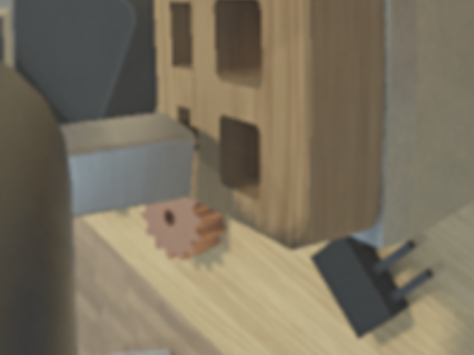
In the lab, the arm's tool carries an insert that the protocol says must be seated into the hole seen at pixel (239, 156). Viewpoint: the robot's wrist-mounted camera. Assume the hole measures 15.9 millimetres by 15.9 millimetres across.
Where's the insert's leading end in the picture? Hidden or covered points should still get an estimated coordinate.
(176, 154)

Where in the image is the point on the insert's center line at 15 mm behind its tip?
(112, 164)

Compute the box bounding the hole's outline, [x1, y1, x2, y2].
[218, 113, 260, 202]

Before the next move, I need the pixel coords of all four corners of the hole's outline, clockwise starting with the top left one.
(218, 113), (260, 125), (259, 202), (219, 183)

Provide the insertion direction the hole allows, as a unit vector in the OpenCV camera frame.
[0.94, -0.12, 0.31]

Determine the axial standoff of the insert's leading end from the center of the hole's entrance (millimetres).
9.4

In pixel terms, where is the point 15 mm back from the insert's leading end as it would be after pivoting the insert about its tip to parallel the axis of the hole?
(112, 164)

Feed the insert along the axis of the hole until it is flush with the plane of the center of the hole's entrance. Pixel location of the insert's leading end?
(213, 148)

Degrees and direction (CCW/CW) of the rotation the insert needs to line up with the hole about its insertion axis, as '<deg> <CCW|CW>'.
10 CCW

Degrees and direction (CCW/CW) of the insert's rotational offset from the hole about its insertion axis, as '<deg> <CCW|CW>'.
10 CW

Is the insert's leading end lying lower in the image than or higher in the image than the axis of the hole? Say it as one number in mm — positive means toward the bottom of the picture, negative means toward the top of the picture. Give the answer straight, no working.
-2.5

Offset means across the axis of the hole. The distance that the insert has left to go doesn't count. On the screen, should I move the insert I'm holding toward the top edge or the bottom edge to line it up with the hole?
bottom

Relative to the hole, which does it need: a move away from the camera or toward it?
toward

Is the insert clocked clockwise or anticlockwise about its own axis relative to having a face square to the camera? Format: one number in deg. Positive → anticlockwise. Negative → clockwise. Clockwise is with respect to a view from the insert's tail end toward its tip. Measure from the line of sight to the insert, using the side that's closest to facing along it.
-26

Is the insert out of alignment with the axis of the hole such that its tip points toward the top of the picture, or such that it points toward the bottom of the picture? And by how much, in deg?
0 deg
